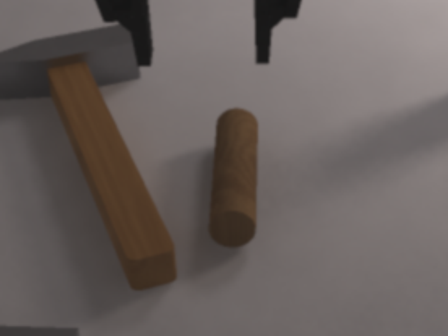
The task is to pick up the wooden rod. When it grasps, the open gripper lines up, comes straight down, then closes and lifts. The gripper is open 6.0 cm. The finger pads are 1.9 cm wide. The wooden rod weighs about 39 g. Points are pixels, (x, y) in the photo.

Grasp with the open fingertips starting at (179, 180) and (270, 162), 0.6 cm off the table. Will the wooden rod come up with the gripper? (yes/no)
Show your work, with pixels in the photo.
Way in: clear.
The fingers overlap it by 2.1 cm from their tips.
Width at the pads: 3.2 cm
Once gripped, the pads press on it head-on.
Weight: about 39 g
Center of mass: (234, 174), 1.6 cm horizontally from the middle of where it's gripped
The pads can hold that.
Answer: yes
